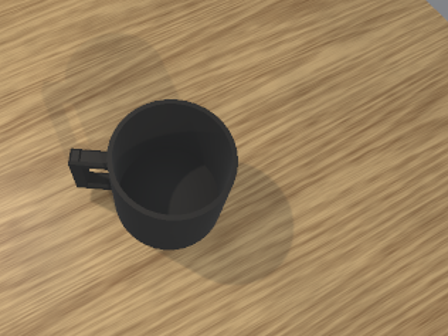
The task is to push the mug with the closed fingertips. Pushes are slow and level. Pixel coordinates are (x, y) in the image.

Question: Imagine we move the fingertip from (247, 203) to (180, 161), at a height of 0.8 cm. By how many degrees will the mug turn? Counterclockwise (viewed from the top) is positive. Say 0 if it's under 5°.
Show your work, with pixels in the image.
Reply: In the image, it goes mostly left.
The center of mass is at (161, 180). Projected to the push's height, it's at (161, 191).
The push's line passes above the center of mass.
Pushing left, above the center of mass, turns it counterclockwise.
Answer: 32
